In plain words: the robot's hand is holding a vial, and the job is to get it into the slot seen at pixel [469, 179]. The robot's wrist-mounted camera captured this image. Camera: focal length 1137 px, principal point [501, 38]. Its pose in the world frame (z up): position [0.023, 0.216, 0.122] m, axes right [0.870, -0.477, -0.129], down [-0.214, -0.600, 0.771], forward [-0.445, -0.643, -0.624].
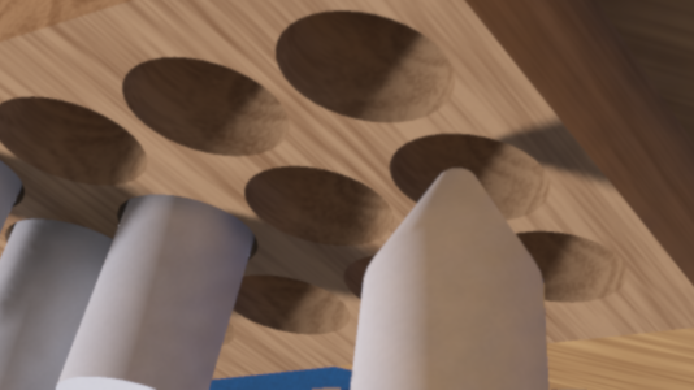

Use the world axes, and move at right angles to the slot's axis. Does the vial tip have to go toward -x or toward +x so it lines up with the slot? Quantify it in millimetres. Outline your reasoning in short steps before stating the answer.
Move to the right ≈ 1.7 mm, along [0.81, -0.58, 0.00]
Move further from the camera ≈ 12.0 mm, along [-0.58, -0.81, 0.00]
x: 1.7 × 0.81 + 12.0 × -0.58 = -5.6 mm
So: -x, 5.6 mm
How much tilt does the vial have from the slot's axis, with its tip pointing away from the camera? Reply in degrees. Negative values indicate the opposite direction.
18
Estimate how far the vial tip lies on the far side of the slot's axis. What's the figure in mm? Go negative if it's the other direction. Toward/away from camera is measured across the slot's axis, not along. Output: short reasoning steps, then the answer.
Tip at [457, 183], slot at [469, 179]
Gap along the axis ≈ 8.2 mm
Pushed straight in, it lands at [466, 136]
Its miss has a component of 42.2 px nearer to the camera
Scale that way ≈ 3.53 px/mm
Offset = 42.2 / 3.53 = 12.0 mm
So: -12.0
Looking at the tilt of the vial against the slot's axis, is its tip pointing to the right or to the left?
left
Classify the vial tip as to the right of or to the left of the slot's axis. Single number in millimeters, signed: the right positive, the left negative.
-1.7
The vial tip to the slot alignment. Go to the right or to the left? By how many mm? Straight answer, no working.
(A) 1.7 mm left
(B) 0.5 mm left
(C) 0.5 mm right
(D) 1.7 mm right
D
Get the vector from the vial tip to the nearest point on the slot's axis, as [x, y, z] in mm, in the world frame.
[-5.6, -10.7, 0.0]
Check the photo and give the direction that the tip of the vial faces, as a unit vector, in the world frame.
[-0.26, -0.19, -0.95]
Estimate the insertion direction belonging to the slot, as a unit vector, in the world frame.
[0.00, 0.00, -1.00]
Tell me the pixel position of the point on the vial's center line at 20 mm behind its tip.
[453, 286]
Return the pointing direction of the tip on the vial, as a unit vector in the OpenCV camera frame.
[-0.01, -0.56, 0.83]
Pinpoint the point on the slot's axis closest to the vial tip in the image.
[461, 225]
